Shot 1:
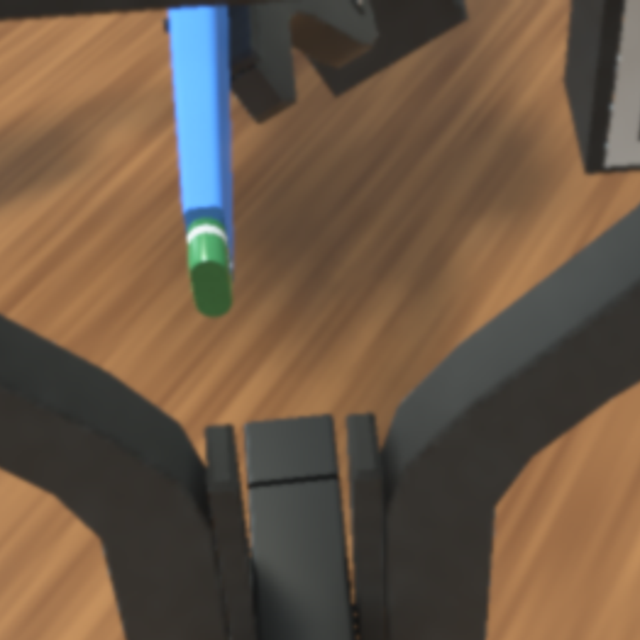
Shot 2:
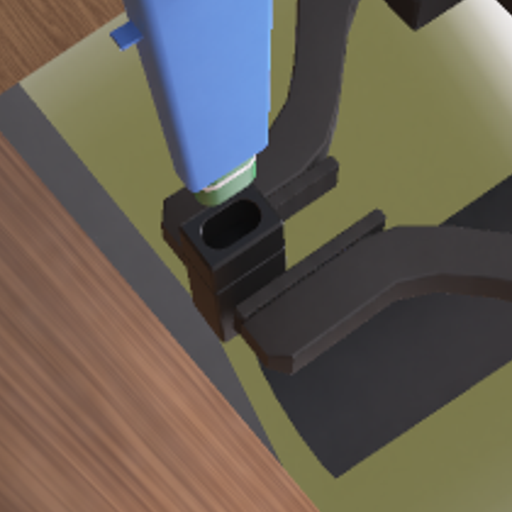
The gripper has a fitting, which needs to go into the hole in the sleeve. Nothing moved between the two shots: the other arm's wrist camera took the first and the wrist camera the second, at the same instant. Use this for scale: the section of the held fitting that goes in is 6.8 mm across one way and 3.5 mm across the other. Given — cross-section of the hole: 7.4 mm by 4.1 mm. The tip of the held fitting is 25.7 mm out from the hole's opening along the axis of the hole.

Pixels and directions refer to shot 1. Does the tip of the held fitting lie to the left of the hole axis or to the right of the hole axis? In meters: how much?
left, 0.0060 m
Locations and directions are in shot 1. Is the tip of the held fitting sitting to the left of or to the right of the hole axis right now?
left
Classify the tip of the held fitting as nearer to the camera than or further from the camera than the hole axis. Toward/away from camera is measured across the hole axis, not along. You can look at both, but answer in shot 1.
further
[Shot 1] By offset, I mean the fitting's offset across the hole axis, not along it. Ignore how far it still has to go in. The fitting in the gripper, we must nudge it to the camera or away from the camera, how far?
To the camera, 3.7 mm.
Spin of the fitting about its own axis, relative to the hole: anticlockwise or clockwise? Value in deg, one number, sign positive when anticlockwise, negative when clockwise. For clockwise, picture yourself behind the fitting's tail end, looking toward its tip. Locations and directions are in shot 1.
0.0
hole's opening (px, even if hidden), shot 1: (294, 461)
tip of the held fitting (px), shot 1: (211, 289)
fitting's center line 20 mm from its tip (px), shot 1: (204, 153)
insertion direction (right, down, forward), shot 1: [0.09, 0.81, -0.58]
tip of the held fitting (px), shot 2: (225, 182)
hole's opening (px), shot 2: (230, 223)
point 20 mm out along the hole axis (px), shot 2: (219, 144)
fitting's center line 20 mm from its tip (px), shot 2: (212, 84)
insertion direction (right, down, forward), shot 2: [0.05, 0.52, 0.85]
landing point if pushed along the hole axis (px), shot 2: (238, 281)
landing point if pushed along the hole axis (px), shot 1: (221, 498)
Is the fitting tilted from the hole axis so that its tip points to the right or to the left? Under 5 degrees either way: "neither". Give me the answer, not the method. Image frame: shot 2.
neither
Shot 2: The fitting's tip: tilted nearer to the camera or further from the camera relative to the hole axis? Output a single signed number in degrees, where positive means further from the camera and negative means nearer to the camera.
-0.1
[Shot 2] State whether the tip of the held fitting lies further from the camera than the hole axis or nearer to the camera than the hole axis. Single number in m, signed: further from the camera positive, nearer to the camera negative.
-0.0070
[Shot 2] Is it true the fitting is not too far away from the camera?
Yes
